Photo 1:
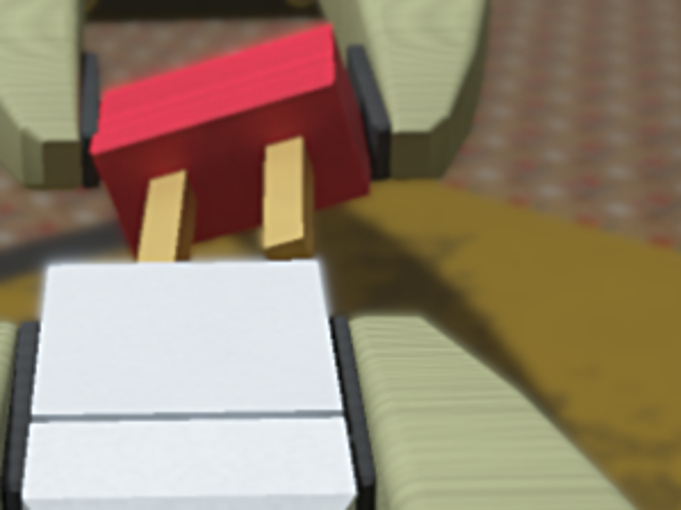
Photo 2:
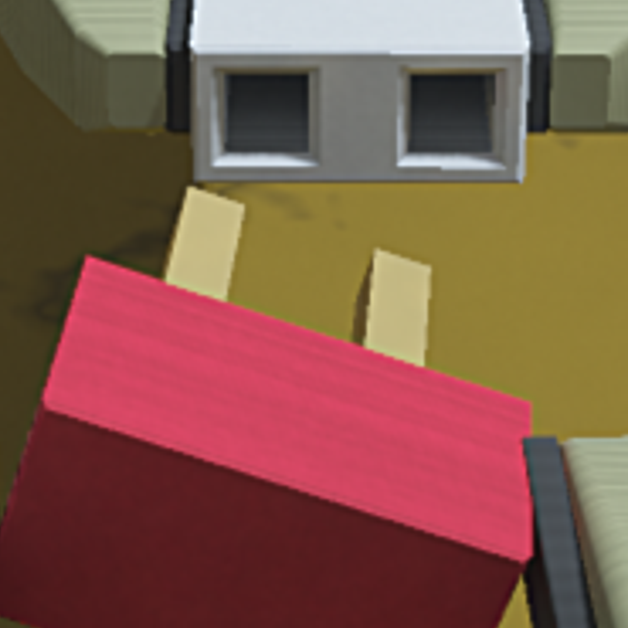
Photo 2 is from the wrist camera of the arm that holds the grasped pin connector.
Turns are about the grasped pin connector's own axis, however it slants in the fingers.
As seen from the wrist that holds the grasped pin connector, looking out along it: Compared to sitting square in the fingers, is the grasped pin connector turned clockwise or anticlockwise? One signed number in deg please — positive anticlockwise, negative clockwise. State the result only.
-18
